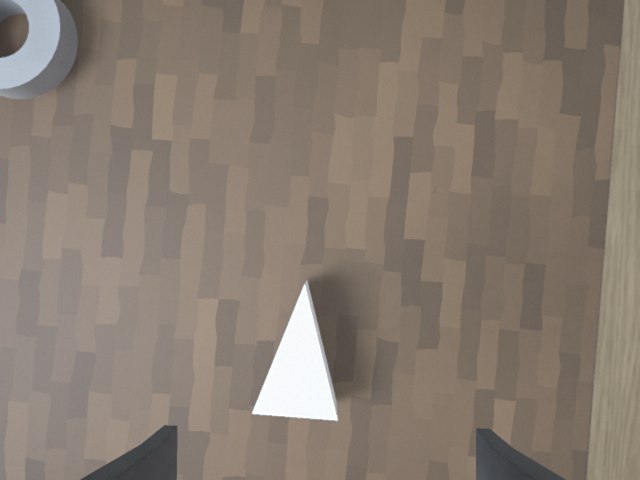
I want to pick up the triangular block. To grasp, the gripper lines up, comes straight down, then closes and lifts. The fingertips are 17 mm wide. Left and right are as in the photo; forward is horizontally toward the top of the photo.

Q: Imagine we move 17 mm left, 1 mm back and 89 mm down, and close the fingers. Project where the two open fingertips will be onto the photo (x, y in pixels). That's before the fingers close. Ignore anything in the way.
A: (197, 379) and (388, 381)

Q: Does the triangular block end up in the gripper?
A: No.
